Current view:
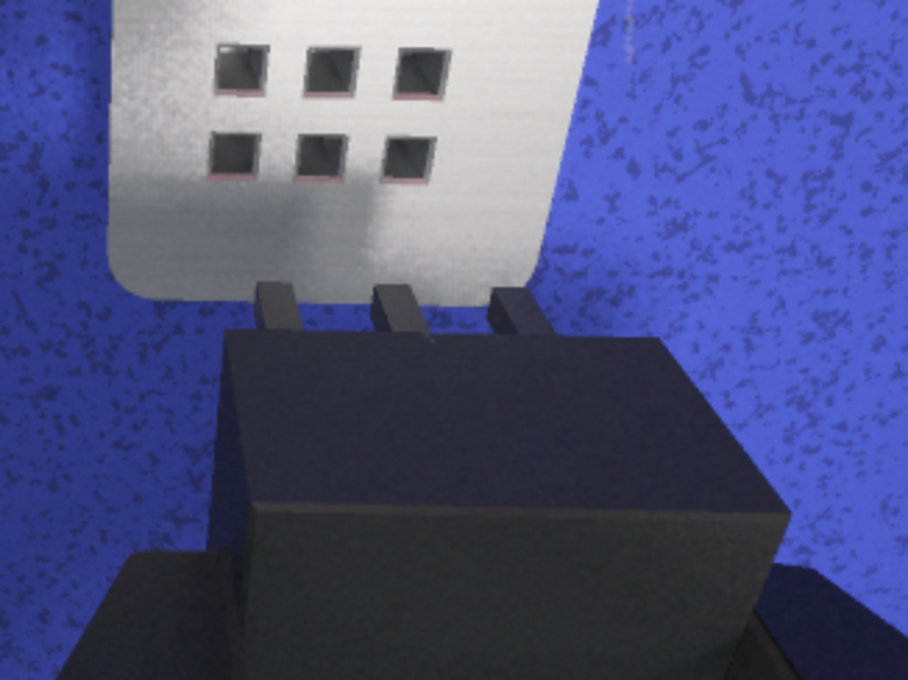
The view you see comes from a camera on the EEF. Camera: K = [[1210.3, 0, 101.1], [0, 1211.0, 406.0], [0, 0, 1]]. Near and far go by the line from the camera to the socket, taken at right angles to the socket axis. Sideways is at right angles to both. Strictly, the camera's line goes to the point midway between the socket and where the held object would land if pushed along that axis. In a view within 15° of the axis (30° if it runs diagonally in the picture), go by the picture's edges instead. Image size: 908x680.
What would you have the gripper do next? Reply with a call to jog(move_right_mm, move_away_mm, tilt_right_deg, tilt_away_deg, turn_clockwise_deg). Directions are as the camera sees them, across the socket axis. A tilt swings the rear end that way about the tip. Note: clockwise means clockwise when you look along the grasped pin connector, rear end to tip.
jog(2.6, -4.8, 0, 0, 0)
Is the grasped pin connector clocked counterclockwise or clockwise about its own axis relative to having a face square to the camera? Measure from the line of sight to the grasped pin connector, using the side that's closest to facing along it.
Clockwise
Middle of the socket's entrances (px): [326, 116]
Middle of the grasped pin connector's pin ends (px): [381, 351]
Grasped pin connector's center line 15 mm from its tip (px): [426, 477]
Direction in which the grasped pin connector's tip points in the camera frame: [0.01, -0.54, 0.84]
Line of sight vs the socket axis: 21°
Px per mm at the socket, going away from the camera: 10.4
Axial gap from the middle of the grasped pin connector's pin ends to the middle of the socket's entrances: 32.7 mm
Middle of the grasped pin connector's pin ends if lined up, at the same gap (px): [395, 281]
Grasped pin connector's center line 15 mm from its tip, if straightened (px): [426, 477]
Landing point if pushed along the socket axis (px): [316, 173]
